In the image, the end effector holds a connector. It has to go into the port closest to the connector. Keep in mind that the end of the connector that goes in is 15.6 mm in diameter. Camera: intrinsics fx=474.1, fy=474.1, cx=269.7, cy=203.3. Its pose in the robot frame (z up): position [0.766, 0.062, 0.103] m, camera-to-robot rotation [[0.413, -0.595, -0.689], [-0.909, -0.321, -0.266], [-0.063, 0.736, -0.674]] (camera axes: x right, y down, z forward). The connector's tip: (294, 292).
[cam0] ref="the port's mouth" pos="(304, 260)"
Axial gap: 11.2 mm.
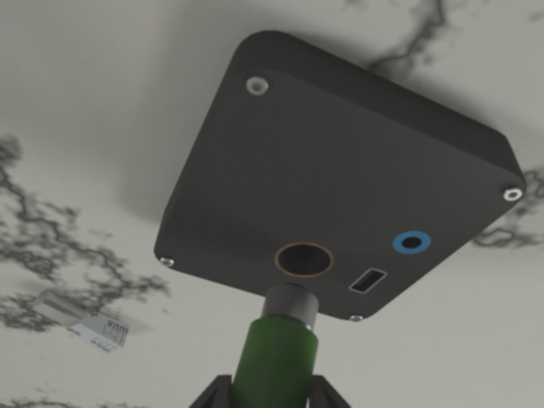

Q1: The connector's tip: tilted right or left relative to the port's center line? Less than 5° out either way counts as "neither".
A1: right

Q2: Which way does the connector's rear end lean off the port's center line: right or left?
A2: left

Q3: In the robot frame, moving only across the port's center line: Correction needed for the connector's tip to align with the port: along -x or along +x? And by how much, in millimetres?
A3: +x, 2.2 mm

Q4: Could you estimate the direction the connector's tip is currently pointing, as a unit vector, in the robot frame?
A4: [0.09, -0.15, -0.98]

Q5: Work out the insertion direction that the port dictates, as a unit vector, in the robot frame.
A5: [0.00, 0.00, -1.00]

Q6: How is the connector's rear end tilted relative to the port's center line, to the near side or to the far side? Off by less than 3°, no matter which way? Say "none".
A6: none

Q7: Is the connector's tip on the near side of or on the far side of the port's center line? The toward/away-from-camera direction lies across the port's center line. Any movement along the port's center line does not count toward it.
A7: far side
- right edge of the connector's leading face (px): (312, 296)
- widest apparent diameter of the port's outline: 53 px
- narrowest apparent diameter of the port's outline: 31 px
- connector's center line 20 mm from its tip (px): (278, 355)
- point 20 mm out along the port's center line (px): (303, 318)
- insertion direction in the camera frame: [0.06, -0.74, 0.67]
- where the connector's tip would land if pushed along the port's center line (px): (295, 262)
